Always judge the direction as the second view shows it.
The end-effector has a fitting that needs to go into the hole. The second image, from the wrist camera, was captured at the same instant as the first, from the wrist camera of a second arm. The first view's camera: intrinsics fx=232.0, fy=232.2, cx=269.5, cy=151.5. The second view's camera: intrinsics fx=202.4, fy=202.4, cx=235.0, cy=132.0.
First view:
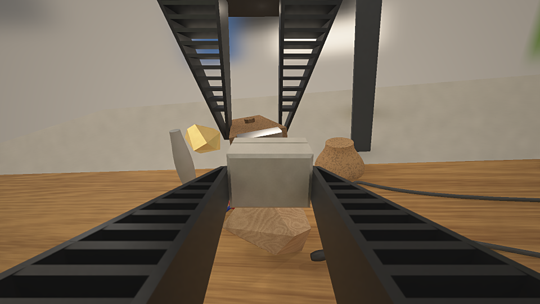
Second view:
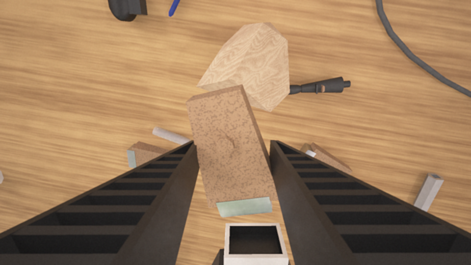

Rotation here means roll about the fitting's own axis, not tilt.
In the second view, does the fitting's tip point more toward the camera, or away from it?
away

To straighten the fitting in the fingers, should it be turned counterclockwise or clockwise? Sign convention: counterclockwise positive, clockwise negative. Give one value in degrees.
7
